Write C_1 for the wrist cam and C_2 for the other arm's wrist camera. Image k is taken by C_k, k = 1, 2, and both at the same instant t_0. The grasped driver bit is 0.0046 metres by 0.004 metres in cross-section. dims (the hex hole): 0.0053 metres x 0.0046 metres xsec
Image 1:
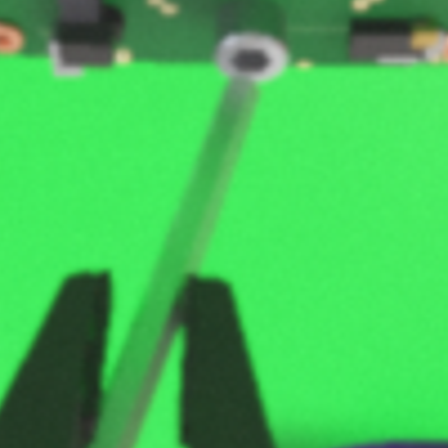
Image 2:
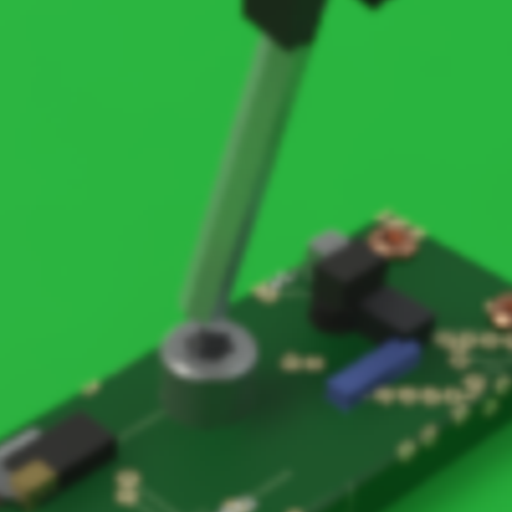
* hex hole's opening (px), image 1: (250, 61)
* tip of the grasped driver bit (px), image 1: (243, 85)
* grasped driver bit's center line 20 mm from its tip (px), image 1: (196, 214)
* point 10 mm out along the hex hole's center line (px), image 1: (250, 128)
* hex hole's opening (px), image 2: (209, 345)
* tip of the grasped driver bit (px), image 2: (200, 313)
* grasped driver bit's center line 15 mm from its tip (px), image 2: (244, 174)
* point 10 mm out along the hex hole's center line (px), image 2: (213, 259)
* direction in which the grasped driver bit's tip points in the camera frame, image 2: [-0.21, 0.76, 0.61]
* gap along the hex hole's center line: 2.1 mm
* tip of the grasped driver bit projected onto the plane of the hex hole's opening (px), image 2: (199, 331)
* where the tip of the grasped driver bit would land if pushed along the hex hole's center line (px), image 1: (243, 72)
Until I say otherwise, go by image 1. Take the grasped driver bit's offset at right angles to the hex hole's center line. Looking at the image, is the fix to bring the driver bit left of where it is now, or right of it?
The fix is to bring it right.
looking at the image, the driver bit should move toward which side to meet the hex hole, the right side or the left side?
the right side
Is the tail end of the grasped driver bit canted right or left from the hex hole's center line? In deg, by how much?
14° left
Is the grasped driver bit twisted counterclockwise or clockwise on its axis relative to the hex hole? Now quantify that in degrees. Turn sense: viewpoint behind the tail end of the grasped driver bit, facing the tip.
Unclear from this view: somewhere between 9° clockwise and 20° counterclockwise. I'd look again from closer, or from another side.
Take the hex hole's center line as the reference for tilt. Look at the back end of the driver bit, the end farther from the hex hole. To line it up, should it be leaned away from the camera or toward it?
Away
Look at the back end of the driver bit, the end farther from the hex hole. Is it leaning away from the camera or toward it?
Toward it
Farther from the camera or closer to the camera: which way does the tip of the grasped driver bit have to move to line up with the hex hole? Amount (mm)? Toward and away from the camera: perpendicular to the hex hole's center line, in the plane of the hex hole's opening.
2.1 mm closer
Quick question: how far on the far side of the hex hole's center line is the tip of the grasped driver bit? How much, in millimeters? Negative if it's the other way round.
2.1
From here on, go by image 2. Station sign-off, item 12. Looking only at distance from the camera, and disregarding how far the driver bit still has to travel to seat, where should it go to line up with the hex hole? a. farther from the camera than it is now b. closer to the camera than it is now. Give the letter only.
b
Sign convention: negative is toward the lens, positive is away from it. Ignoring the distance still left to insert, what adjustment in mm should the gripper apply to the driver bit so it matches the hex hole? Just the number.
-2.1
